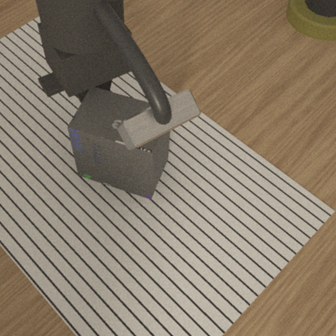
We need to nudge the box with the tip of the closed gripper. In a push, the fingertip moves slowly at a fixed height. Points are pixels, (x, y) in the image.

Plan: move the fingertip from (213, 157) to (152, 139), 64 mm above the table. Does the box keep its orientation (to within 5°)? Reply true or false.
true
